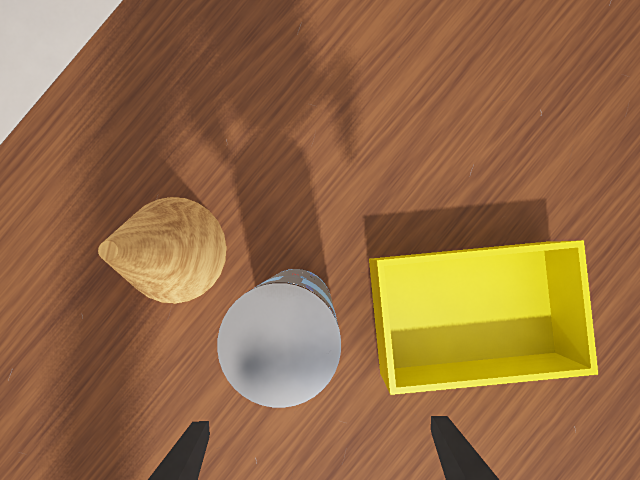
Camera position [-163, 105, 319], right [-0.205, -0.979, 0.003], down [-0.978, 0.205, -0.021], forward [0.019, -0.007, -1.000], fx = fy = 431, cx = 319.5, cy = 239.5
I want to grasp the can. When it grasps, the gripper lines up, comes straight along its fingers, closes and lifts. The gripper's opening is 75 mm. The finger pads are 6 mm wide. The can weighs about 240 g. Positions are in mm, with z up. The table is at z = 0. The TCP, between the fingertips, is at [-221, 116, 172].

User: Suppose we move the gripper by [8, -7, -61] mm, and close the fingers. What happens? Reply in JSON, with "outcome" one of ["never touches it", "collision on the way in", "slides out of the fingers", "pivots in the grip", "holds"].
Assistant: {"outcome": "collision on the way in"}
